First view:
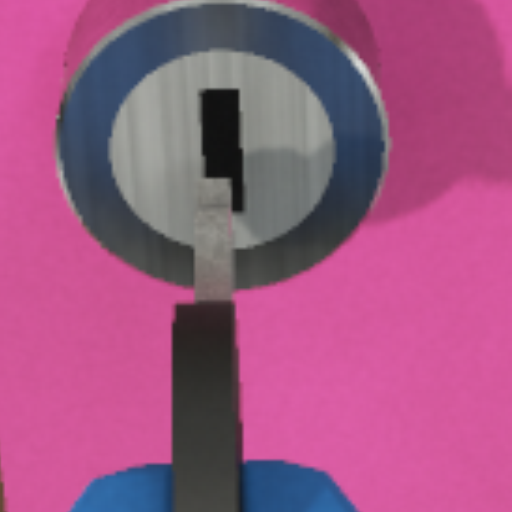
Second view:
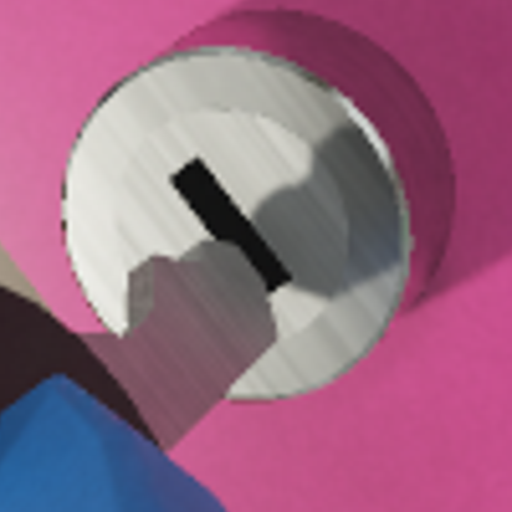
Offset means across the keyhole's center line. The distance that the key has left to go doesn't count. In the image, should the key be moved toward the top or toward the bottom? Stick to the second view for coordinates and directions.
Top
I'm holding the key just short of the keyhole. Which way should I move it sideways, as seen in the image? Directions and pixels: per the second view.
Left.
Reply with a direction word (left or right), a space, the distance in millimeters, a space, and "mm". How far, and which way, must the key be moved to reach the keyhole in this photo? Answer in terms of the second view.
left 1 mm
